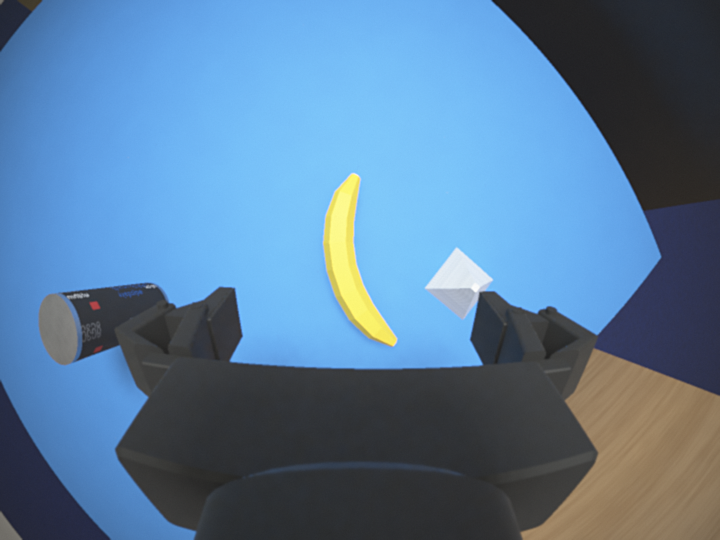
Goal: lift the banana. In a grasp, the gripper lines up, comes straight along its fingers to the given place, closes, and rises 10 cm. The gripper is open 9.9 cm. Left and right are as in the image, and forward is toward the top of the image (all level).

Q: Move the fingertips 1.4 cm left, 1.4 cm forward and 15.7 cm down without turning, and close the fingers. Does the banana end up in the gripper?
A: Yes

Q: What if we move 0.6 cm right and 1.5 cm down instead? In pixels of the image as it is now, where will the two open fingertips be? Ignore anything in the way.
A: (262, 307) and (475, 310)

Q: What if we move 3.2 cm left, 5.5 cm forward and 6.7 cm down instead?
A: (229, 208) and (385, 208)
